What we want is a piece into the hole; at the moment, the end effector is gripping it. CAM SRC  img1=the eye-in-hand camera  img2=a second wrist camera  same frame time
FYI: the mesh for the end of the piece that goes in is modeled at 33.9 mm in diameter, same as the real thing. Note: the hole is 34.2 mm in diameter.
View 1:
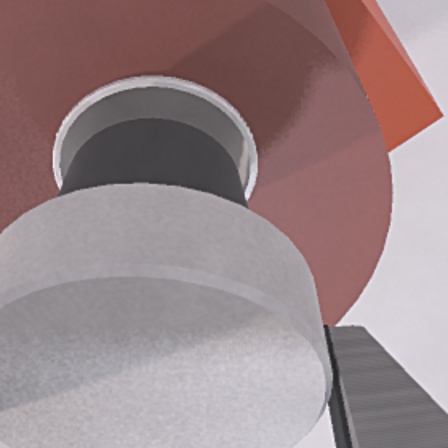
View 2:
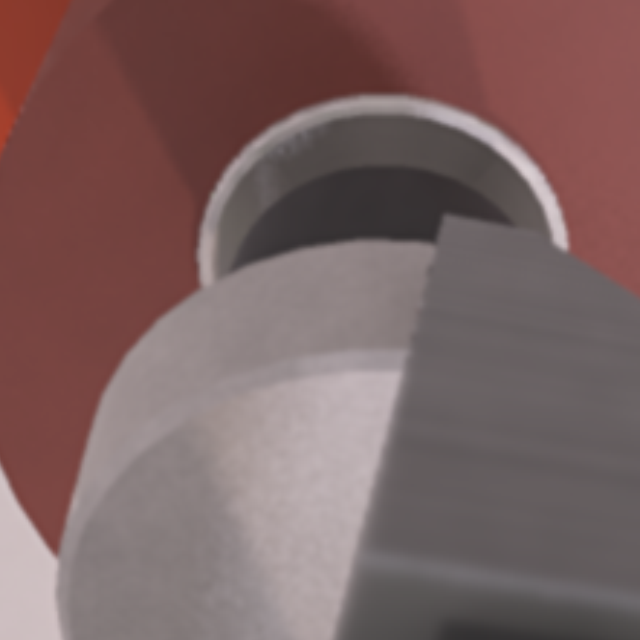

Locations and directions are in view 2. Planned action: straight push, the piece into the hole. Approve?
Yes. It's lined up and straight, so slide it straight in.
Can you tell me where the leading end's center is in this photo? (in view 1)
(153, 192)
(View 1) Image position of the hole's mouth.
(154, 169)
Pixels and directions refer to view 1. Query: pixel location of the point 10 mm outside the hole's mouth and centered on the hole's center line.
(152, 204)
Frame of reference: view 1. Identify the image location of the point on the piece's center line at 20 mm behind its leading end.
(149, 273)
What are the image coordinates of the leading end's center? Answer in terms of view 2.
(384, 304)
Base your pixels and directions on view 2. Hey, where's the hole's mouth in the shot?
(383, 270)
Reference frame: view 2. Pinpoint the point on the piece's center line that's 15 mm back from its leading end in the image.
(383, 394)
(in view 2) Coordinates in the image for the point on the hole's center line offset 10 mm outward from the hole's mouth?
(383, 323)
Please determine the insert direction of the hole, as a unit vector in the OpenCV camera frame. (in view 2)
[-0.01, -0.55, 0.83]
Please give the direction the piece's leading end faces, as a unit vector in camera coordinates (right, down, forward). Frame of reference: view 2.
[-0.01, -0.56, 0.83]
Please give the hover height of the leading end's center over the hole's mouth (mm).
6.5
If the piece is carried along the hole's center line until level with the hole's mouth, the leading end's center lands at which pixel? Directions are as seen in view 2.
(384, 270)
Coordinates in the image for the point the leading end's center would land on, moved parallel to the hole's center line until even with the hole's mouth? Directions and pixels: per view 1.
(154, 170)
